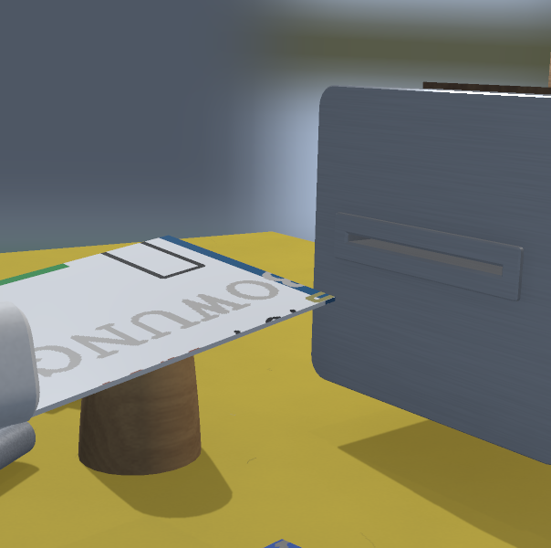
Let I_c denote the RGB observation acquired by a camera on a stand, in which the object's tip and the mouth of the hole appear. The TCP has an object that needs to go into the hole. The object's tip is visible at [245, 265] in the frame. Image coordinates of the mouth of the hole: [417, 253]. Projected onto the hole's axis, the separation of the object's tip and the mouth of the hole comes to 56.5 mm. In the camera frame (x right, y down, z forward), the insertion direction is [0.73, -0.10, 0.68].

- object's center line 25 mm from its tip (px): [149, 295]
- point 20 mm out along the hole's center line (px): [360, 260]
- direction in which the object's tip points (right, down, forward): [0.67, -0.25, 0.70]
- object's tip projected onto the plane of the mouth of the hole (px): [426, 244]

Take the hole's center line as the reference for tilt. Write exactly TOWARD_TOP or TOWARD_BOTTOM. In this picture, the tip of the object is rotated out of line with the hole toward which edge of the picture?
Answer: TOWARD_TOP

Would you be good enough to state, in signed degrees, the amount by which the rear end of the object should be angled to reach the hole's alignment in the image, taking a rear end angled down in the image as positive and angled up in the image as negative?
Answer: -8.6°

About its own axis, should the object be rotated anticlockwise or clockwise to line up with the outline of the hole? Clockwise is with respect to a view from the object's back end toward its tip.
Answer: anticlockwise

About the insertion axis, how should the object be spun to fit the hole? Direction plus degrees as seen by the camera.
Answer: CCW 5.7°

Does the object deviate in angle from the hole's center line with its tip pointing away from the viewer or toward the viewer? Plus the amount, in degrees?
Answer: 2.8° away

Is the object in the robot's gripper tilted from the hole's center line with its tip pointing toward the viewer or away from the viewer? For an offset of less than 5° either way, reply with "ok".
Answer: ok

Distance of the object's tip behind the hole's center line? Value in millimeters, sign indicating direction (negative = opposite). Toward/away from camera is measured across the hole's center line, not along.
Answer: -3.6

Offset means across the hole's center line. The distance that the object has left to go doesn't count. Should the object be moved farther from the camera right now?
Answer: Yes
